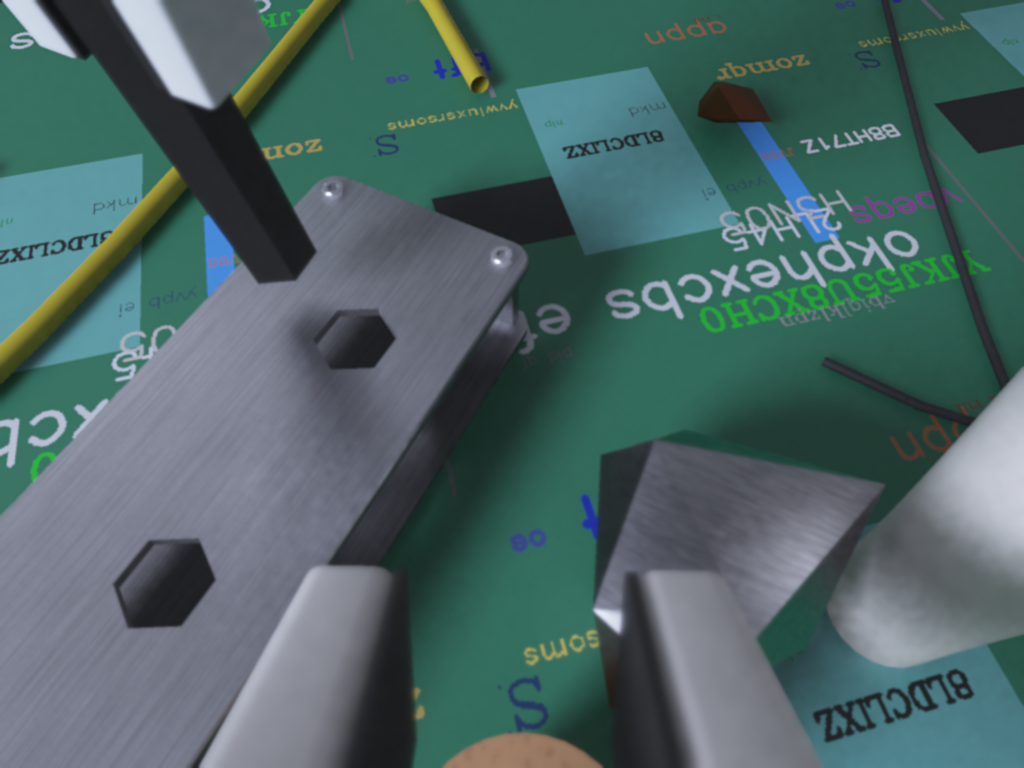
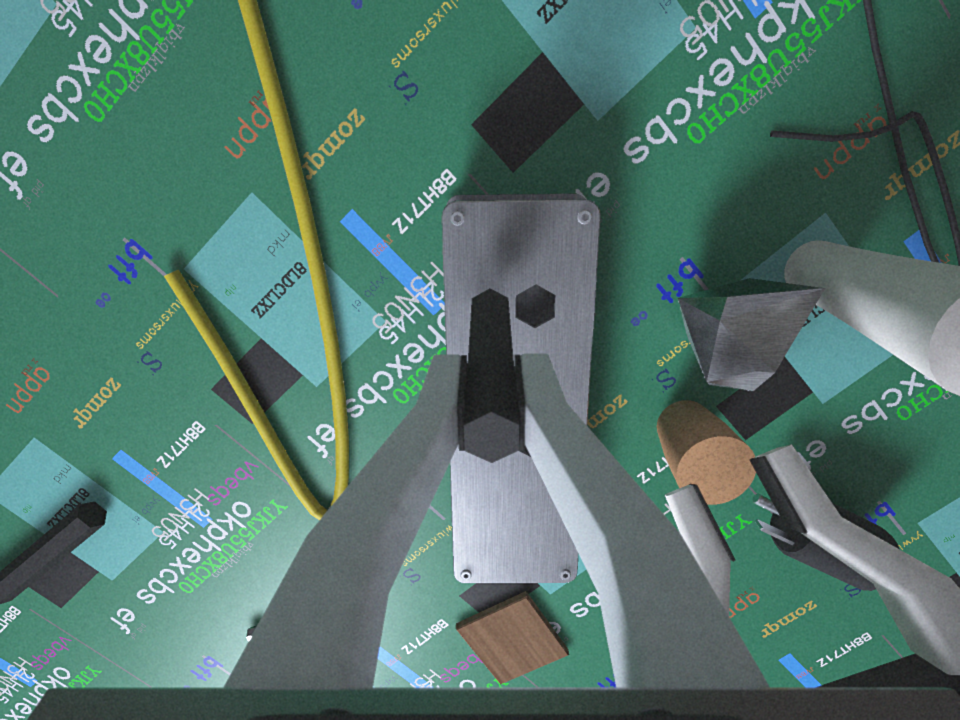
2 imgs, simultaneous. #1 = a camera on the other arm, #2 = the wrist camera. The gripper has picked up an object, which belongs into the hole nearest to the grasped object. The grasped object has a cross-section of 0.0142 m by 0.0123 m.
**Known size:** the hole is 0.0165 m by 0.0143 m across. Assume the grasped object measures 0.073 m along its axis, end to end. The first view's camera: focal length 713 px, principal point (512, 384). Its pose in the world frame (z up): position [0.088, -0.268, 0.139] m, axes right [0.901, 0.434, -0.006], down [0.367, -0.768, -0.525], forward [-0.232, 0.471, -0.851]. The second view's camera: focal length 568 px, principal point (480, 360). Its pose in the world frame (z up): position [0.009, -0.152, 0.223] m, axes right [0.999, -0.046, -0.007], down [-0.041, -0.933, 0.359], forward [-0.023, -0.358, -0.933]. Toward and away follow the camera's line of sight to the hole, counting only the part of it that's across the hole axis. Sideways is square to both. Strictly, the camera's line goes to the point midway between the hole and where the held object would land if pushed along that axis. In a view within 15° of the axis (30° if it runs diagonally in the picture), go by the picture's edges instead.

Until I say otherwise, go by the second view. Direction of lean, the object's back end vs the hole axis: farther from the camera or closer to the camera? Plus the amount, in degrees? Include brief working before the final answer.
If it were straight, the object would be seen about 16° from end-on
It's seen about 24° from end-on
Its back end leans 24 - 16 = 8° farther from the camera, so its leading end points closer to the camera
So: 8° farther
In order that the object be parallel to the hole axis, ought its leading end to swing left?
yes
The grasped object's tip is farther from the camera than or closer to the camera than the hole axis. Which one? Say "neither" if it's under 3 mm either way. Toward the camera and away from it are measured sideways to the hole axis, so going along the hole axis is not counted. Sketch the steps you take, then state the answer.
The second view: leading end at (490, 307), hole at (535, 306)
The first view: leading end at (280, 254), hole at (355, 338)
Let g be the gap along the axis, d the offset away from the second view's camera, and s the offset to the right in the second view
s ≈ -15.5 mm
In the second view it looks -4.3 mm out along the axis: 0.28 g + 0.95 d + 0.13 s = -4.3
In the first view it looks 19.0 mm out along the axis: 0.61 g - 0.62 d - 0.5 s = 19.0
Solving: g = 12.3 mm, d = -6.0 mm
So: closer
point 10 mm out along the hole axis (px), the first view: (344, 306)
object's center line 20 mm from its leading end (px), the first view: (235, 183)
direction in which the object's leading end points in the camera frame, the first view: [0.07, 0.42, 0.90]
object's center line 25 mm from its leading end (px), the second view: (490, 341)
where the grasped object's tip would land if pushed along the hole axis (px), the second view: (489, 298)
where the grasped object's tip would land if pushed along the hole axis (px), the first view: (297, 296)
